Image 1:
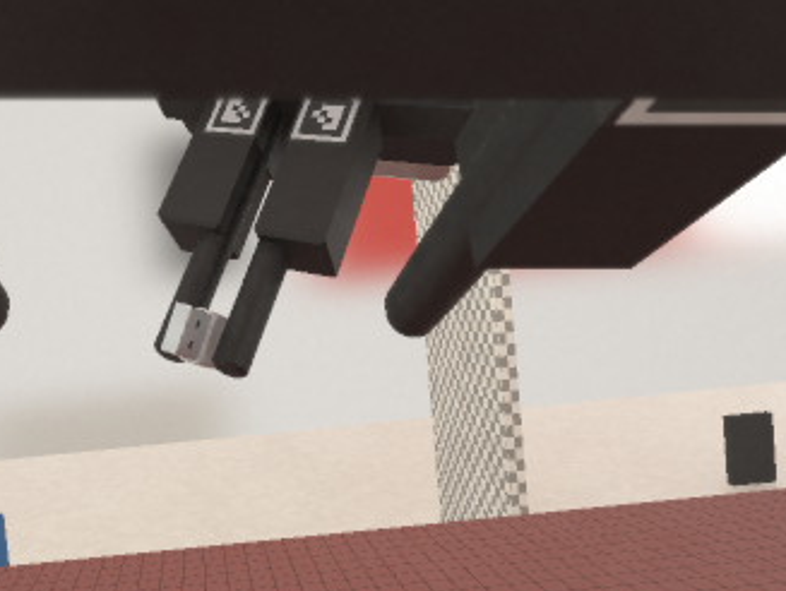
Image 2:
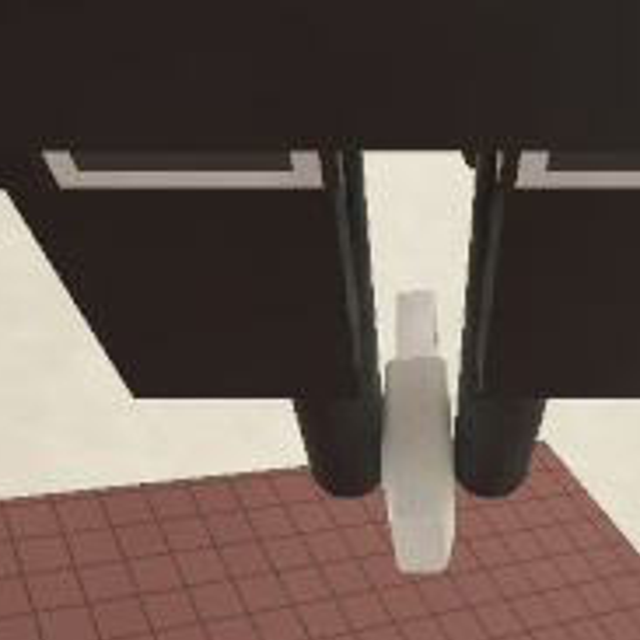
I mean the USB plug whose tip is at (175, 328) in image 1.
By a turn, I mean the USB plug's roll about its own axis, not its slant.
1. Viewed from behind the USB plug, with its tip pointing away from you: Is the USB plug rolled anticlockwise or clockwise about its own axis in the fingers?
anticlockwise
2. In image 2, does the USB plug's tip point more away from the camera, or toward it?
away
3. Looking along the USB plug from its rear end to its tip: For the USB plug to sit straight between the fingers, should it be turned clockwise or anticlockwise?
clockwise
